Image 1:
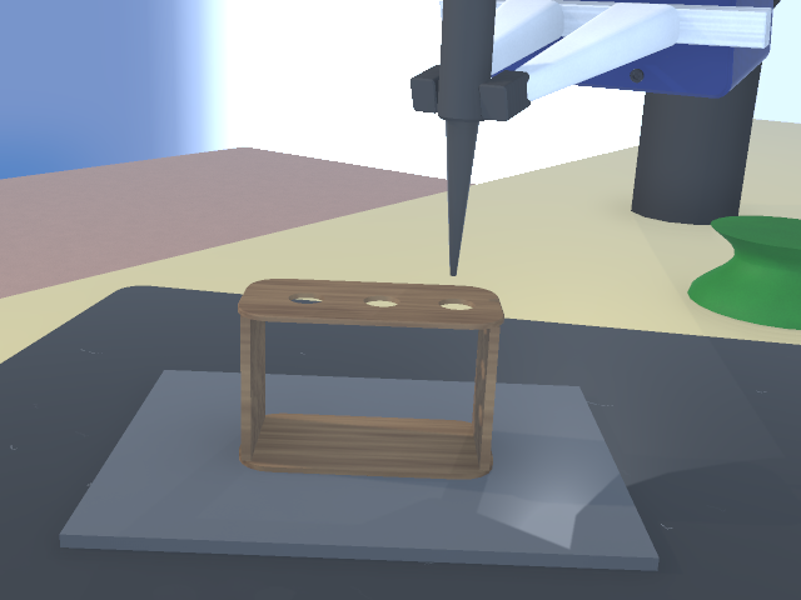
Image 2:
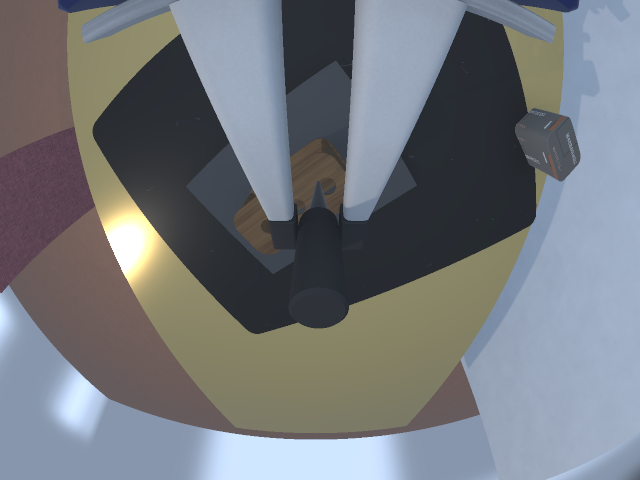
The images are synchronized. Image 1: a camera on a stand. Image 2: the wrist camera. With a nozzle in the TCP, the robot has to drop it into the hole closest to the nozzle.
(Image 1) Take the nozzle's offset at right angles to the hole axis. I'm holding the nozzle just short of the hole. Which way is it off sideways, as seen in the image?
Left.

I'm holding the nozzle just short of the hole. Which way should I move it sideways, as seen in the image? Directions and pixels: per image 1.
Right.

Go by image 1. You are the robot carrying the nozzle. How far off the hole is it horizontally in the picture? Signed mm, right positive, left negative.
-1.7 mm

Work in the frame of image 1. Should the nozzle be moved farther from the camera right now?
No
